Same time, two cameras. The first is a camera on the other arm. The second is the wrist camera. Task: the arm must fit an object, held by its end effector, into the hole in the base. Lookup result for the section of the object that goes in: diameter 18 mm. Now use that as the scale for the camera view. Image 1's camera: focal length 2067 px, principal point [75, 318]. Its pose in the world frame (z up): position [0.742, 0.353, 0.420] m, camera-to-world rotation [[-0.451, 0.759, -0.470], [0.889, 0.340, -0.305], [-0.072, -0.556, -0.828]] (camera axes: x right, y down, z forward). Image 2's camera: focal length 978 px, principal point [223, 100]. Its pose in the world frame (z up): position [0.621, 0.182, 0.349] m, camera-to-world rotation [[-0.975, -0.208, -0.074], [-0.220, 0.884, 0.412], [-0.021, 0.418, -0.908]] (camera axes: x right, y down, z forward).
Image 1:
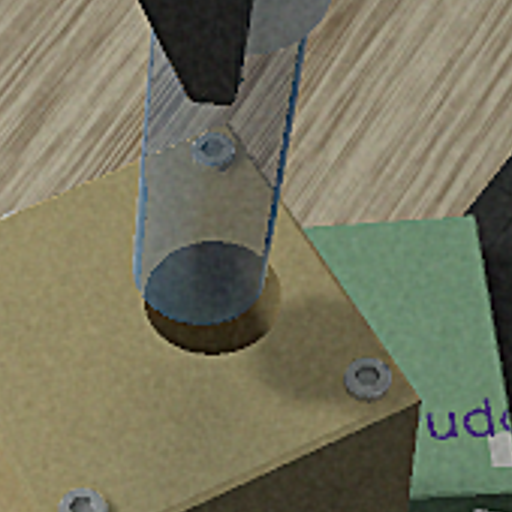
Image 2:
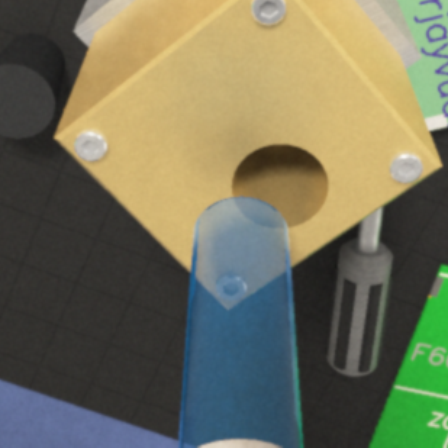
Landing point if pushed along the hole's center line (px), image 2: [241, 187]
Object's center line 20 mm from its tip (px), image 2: [240, 304]
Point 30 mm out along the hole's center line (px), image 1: [209, 168]
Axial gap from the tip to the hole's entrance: 17.2 mm
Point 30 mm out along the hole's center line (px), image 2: [285, 271]
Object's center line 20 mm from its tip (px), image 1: [209, 184]
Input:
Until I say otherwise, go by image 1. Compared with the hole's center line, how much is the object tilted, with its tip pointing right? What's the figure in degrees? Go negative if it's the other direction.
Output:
-5.3
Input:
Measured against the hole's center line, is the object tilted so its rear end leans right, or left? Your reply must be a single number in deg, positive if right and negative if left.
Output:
5.3
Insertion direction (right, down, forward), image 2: [0.02, -0.42, 0.91]
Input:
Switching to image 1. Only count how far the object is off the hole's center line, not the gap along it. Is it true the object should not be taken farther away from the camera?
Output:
No
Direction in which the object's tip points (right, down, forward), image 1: [-0.02, 0.54, 0.84]
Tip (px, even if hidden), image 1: [198, 272]
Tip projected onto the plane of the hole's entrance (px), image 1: [201, 342]
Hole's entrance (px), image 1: [212, 296]
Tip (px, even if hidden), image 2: [240, 232]
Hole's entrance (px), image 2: [280, 187]
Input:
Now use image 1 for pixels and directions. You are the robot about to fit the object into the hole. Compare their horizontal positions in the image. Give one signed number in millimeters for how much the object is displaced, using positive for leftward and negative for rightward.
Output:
+1.8 mm
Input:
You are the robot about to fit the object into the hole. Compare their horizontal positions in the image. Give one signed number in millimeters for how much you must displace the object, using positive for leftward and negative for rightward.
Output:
-1.8 mm
